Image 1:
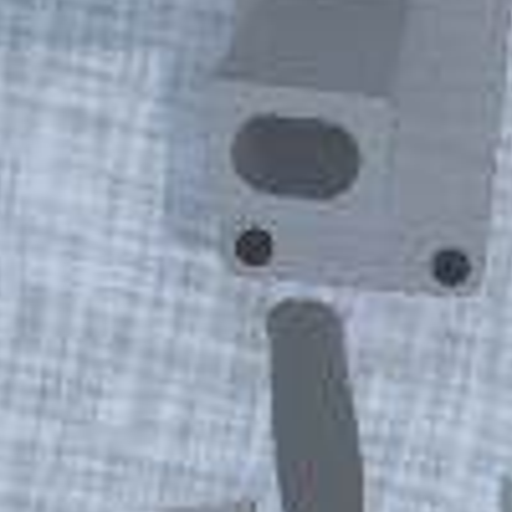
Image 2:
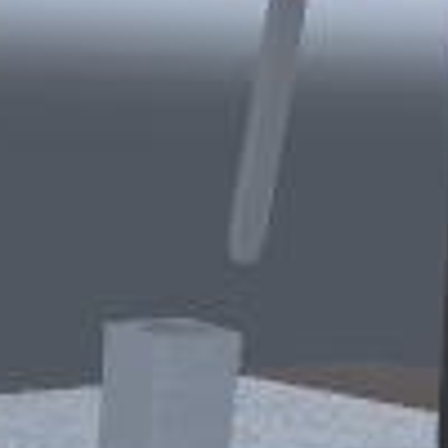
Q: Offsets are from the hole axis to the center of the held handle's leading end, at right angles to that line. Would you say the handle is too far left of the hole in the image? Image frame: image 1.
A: No
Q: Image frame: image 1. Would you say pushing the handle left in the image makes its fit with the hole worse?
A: No
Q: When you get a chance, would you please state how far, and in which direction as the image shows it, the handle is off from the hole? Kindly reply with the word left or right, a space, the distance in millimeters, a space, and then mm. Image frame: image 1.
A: right 5.6 mm
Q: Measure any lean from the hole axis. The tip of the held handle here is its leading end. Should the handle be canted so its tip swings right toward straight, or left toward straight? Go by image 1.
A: Right
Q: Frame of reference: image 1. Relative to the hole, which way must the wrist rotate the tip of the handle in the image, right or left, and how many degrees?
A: Right, 6 degrees
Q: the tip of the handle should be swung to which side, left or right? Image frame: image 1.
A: right
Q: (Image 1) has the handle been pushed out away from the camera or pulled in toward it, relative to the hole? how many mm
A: pushed out away from the camera, 12.4 mm
